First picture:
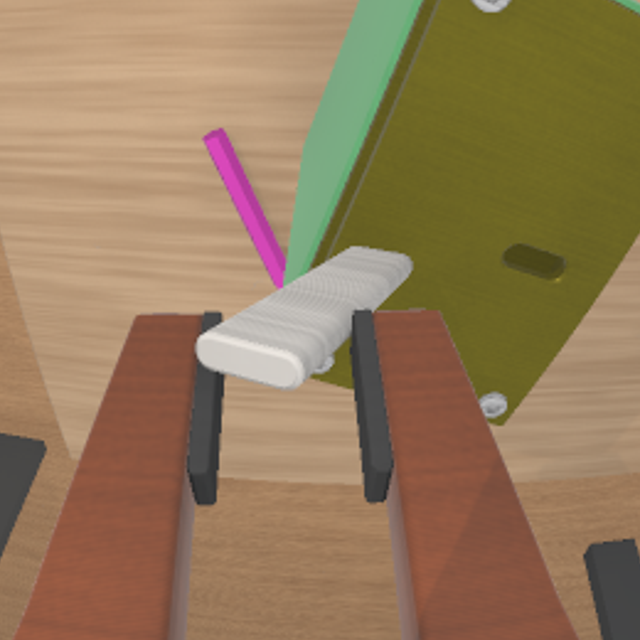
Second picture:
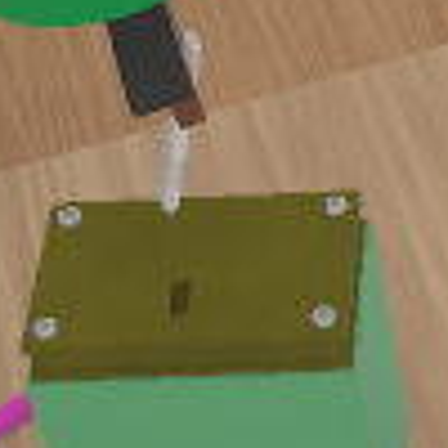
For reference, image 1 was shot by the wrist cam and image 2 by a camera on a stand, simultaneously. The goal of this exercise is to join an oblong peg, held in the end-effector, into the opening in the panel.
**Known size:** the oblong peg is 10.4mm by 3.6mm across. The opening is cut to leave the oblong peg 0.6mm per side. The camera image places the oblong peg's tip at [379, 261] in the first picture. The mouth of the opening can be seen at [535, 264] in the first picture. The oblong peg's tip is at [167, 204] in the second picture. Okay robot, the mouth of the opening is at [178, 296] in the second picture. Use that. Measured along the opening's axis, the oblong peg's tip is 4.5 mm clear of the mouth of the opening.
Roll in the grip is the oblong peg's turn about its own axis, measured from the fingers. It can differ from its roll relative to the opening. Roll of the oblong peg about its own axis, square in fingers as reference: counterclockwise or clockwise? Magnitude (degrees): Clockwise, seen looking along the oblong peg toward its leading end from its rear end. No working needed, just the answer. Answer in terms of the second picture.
7° clockwise
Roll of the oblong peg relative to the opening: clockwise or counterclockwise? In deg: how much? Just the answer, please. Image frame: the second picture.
18° counterclockwise
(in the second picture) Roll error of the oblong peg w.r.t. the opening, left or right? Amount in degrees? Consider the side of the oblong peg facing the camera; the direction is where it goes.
18° right
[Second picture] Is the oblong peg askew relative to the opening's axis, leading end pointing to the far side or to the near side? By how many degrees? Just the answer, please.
19° to the near side
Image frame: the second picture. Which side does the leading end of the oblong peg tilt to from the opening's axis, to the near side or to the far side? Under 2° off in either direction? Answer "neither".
near side
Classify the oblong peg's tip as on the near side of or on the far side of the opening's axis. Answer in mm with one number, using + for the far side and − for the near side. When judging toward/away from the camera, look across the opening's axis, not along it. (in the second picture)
25.6
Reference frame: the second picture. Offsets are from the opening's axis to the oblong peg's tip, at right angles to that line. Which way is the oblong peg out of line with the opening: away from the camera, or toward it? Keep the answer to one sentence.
It is out of line away from the camera.
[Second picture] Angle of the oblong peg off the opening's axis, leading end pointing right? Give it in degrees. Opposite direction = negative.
-21
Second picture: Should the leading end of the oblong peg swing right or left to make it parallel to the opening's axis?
right
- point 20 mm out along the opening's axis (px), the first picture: [568, 347]
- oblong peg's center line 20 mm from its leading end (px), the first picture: [336, 294]
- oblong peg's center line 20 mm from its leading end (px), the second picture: [178, 130]
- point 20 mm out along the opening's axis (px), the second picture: [163, 241]
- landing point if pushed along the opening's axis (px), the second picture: [170, 216]
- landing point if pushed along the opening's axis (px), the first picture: [378, 244]
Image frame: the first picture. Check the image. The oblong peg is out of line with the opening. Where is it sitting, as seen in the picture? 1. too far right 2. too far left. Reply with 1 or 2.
2
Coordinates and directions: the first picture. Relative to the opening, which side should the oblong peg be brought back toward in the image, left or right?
Right
